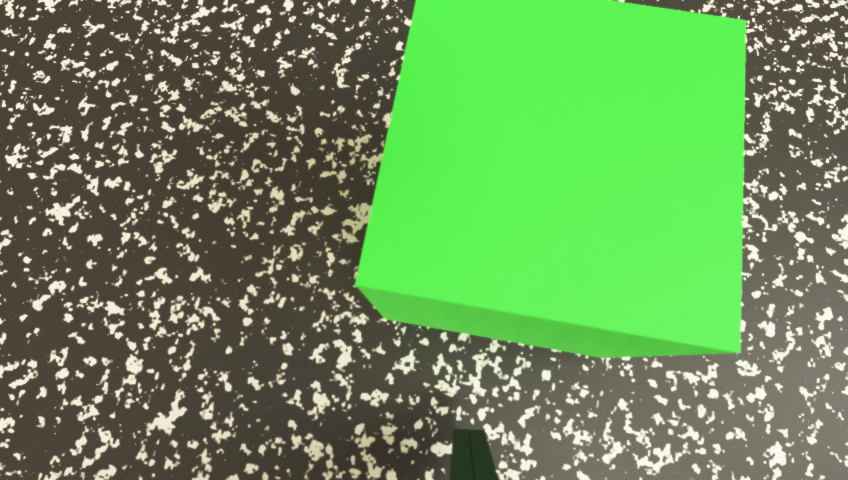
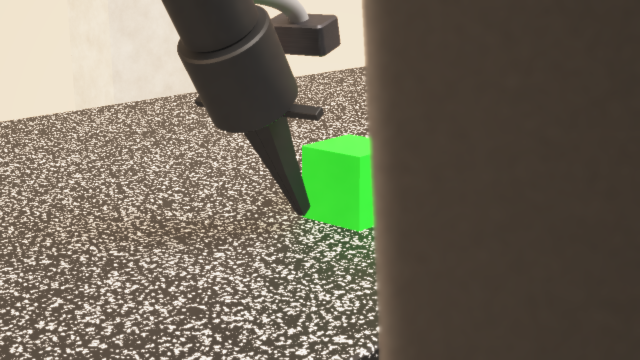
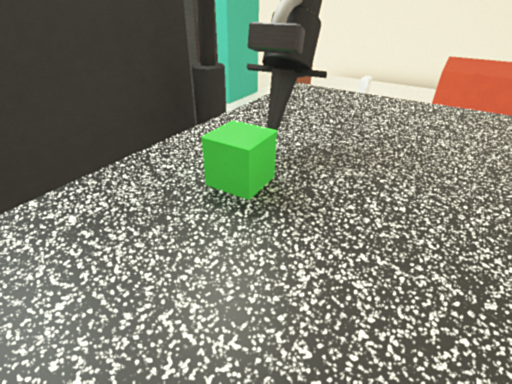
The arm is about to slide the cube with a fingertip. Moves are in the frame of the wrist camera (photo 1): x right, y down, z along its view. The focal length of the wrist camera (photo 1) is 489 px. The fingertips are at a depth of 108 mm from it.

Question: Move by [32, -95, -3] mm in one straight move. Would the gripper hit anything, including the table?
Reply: Yes.

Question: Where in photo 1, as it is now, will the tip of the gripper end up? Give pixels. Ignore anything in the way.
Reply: [616, 5]

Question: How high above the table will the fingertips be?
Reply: 41 mm
